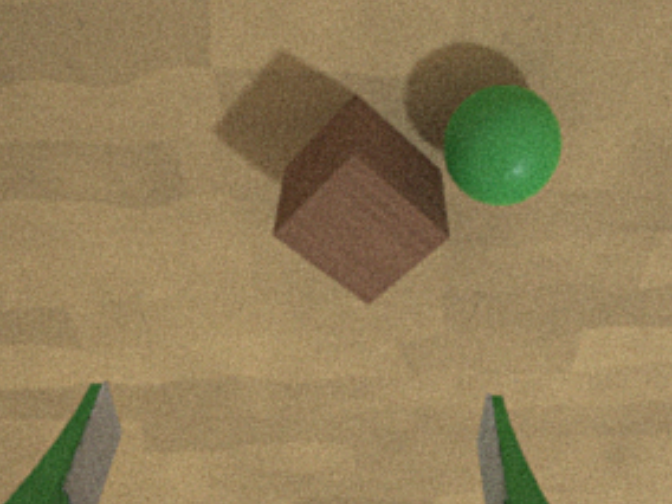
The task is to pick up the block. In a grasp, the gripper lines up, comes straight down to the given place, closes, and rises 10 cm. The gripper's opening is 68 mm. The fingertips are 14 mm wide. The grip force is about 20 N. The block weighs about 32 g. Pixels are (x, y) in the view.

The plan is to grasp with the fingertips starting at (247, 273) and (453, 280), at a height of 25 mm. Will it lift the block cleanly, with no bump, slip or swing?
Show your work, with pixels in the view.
Way in: clear.
The fingers overlap it by 15 mm from their tips.
They meet a corner or a slope.
That's too steep for friction to hold.
Answer: No
